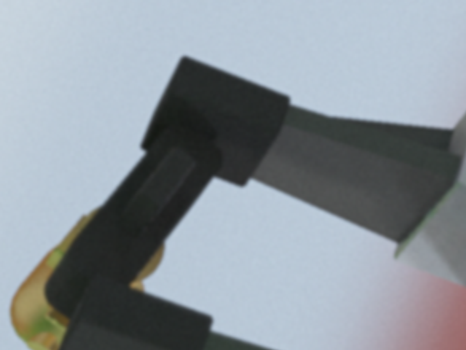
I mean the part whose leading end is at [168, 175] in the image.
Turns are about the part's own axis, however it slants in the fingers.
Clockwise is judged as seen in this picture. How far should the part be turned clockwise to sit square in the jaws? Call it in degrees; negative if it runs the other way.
-16.2
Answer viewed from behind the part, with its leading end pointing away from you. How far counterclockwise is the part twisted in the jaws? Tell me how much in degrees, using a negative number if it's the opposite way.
16.2
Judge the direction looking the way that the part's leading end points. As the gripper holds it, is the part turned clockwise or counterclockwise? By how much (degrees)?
16.2 degrees counterclockwise
